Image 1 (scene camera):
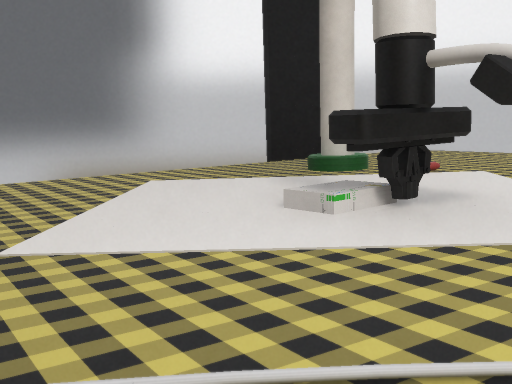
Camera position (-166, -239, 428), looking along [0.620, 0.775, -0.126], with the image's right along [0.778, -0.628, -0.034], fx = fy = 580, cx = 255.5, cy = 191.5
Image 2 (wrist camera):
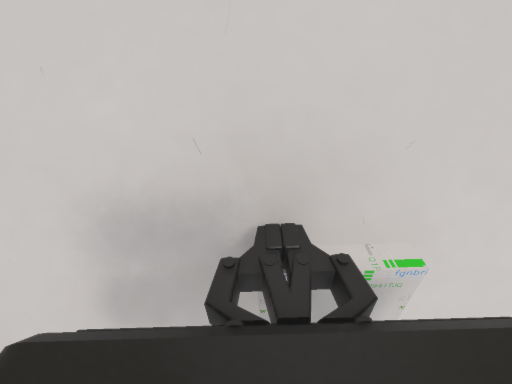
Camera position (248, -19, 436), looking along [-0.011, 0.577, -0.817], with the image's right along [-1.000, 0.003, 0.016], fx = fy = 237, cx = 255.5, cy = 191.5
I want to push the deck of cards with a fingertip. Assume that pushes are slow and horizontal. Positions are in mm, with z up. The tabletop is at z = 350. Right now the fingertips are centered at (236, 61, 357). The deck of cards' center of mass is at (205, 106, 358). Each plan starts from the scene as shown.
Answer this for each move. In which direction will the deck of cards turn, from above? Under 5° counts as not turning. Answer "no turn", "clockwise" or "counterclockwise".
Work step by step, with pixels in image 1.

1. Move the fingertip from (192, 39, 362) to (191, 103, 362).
Center of mass: (340, 195)
Path: (394, 199) to (332, 193)
Looking along the push, its line passes 14 mm left of the center of mass.
Pushing on the left turns it clockwise.
Answer: clockwise

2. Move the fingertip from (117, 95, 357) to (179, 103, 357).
Center of mass: (340, 195)
Path: (271, 211) to (322, 201)
The line of the push goes through the center of mass.
That leaves almost no lever to turn it.
Answer: no turn

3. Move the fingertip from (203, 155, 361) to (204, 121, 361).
Center of mass: (340, 195)
Path: (300, 188) to (327, 191)
The line of the push goes through the center of mass.
That leaves almost no lever to turn it.
Answer: no turn

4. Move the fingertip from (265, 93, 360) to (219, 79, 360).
Center of mass: (340, 195)
Path: (396, 187) to (374, 193)
Looking along the push, its line passes 29 mm left of the center of mass.
Pushing on the left turns it clockwise.
Answer: clockwise

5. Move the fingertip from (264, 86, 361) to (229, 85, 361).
Center of mass: (340, 195)
Path: (402, 187) to (377, 191)
Looking along the push, its line passes 22 mm left of the center of mass.
Pushing on the left turns it clockwise.
Answer: clockwise
